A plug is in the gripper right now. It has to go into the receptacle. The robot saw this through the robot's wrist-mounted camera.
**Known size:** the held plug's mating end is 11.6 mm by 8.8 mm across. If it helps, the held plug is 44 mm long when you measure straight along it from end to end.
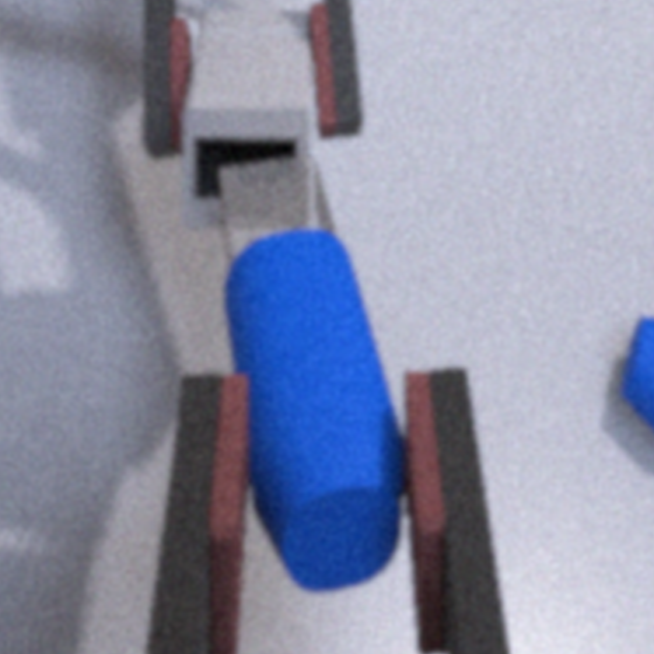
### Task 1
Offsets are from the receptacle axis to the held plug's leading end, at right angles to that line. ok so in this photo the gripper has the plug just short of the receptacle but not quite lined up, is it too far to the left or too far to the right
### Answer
too far to the right
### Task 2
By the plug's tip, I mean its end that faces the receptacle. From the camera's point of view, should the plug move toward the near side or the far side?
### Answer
Toward the near side.
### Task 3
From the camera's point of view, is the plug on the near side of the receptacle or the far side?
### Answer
The far side.
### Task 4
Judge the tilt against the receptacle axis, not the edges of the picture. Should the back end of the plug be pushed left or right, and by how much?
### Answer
Left, 11°
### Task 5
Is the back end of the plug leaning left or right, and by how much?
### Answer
Right, 11°
